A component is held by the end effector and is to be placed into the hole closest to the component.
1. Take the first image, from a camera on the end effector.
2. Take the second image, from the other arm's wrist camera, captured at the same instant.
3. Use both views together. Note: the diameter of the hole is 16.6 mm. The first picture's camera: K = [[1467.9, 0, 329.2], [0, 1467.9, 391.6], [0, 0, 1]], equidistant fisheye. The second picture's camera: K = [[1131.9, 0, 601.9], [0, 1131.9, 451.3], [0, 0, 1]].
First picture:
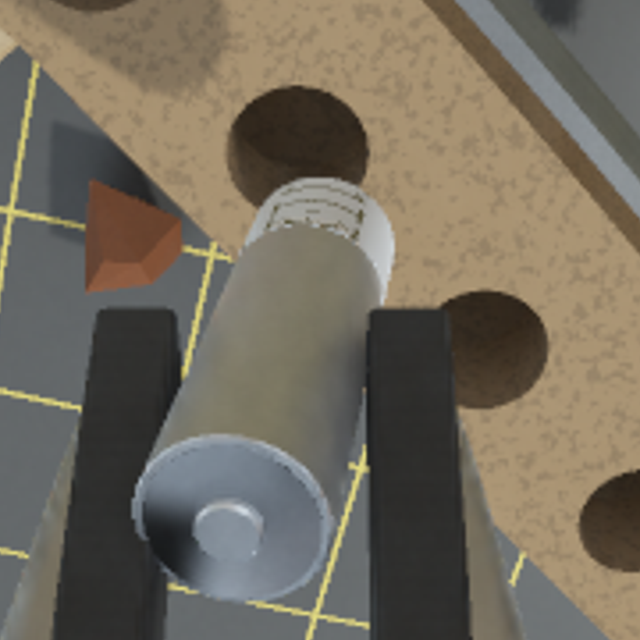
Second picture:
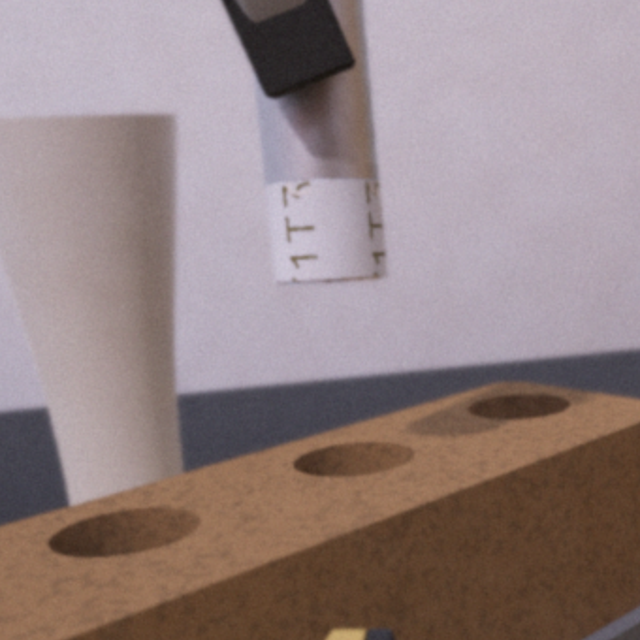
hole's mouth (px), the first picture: (297, 154)
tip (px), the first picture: (323, 242)
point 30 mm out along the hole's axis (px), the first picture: (291, 259)
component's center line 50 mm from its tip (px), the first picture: (231, 524)
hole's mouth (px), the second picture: (354, 458)
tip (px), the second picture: (332, 281)
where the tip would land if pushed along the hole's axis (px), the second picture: (350, 465)
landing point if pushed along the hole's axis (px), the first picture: (324, 157)

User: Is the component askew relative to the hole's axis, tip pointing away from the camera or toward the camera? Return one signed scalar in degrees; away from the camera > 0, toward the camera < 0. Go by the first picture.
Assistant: 0

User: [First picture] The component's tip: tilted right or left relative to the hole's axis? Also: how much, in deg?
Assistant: right, 7°

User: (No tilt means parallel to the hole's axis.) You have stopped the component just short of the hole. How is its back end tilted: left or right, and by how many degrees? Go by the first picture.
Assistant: Left, 7°

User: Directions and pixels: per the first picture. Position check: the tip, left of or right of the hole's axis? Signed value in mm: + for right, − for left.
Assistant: 3.1

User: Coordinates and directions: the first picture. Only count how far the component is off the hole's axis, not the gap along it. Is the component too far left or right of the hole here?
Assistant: right
